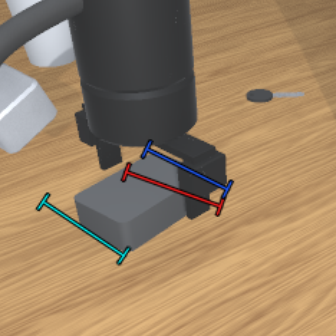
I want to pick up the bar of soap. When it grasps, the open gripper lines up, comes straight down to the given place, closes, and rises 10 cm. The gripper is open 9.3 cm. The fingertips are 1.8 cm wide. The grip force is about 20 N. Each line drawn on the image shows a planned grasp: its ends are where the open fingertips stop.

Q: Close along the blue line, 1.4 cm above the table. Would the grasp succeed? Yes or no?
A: No
